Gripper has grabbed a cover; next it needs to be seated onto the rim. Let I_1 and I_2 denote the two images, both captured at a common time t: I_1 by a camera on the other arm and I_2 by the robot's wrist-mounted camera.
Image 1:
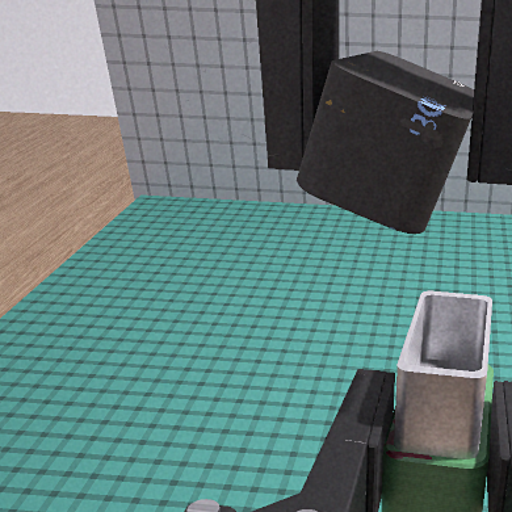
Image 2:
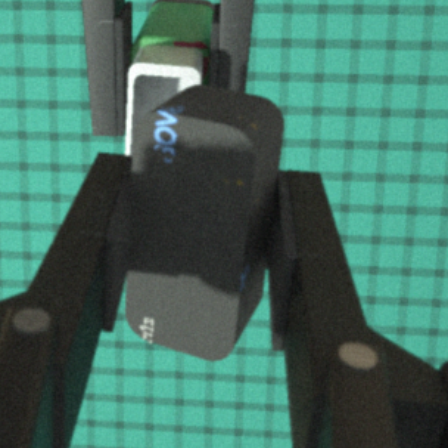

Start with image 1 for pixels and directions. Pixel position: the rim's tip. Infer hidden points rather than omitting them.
(450, 328)
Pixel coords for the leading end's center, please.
(380, 181)
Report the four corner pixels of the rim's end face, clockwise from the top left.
(422, 290), (492, 296), (486, 379), (395, 369)
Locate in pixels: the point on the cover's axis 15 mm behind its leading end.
(408, 103)
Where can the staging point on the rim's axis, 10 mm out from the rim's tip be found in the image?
(453, 283)
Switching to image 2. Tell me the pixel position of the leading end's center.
(220, 201)
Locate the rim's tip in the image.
(159, 148)
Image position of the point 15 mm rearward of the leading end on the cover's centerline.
(193, 232)
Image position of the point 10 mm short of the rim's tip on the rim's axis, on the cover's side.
(155, 164)
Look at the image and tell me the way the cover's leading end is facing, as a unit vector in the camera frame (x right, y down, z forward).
[0.41, -0.31, 0.86]
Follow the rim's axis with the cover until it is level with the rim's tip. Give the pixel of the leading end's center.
(222, 146)
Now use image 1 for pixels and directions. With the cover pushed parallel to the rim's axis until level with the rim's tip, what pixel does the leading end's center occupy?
(376, 325)
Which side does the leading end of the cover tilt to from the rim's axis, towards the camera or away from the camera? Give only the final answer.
away
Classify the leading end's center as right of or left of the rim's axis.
left
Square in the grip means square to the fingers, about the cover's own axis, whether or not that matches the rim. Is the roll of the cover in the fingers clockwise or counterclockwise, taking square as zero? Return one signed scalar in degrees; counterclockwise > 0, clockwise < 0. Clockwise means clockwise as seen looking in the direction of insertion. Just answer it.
0
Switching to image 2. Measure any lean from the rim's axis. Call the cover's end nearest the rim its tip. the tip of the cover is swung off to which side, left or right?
right
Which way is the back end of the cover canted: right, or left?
It's canted left.
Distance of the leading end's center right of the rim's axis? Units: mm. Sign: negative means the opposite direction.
15
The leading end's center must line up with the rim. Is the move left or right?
left
